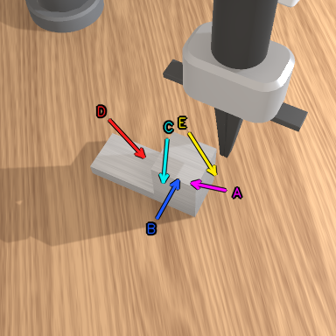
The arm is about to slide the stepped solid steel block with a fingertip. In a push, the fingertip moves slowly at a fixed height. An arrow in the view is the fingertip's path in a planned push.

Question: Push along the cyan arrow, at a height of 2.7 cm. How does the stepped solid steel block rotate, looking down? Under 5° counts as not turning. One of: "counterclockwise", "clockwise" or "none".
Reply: none
